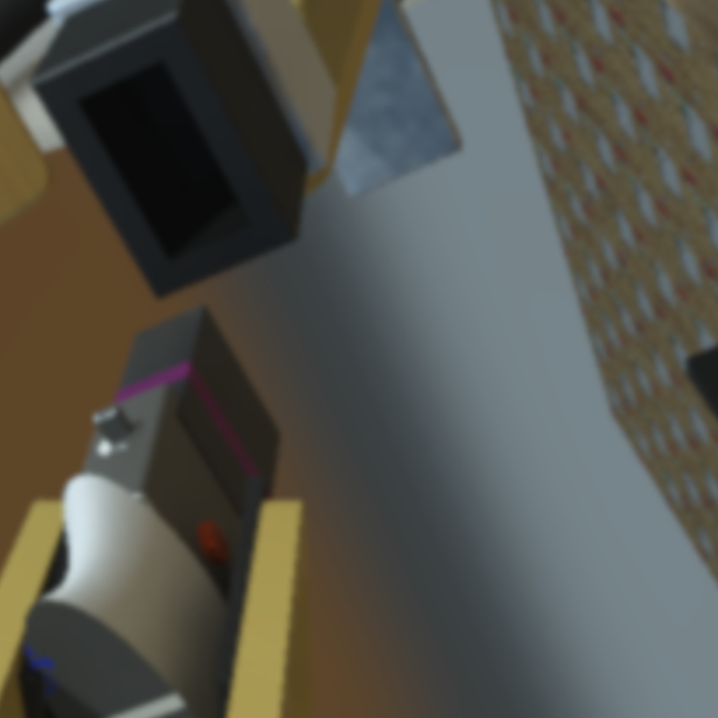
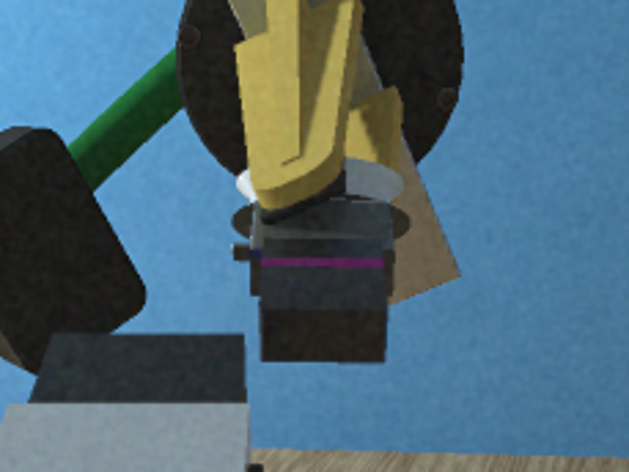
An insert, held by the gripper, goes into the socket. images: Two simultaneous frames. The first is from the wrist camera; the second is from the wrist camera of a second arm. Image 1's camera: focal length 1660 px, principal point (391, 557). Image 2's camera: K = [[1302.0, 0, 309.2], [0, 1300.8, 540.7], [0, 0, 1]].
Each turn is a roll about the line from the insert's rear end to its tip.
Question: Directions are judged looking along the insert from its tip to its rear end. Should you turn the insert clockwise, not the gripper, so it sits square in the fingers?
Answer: no
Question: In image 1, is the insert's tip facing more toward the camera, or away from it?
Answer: away
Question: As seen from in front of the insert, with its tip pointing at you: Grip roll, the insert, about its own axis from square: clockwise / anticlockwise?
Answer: clockwise
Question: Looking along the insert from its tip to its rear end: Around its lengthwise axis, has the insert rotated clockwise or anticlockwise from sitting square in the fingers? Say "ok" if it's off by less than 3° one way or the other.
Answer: clockwise
